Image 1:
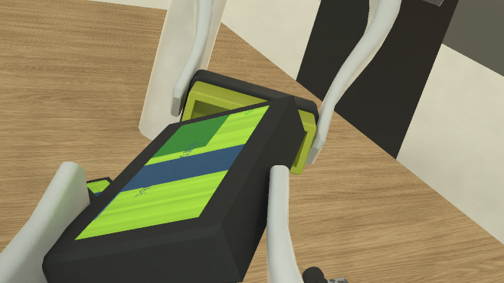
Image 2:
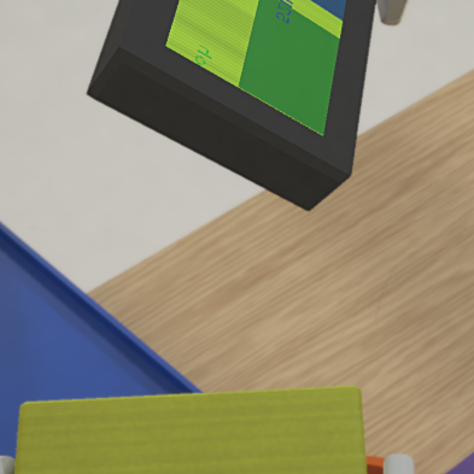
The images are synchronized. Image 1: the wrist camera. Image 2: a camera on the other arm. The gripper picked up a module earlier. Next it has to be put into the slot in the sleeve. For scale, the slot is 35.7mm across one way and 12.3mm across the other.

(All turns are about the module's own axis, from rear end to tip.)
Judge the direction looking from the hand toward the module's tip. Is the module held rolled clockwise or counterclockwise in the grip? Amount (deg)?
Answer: counterclockwise, 18.2°

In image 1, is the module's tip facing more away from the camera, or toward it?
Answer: away

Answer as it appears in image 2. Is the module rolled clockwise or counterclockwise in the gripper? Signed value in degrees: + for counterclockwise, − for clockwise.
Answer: -18.2

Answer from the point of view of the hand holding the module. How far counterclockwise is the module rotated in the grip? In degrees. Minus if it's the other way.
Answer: +18.2

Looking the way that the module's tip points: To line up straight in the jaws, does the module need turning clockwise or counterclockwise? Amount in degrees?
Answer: clockwise, 18.2°
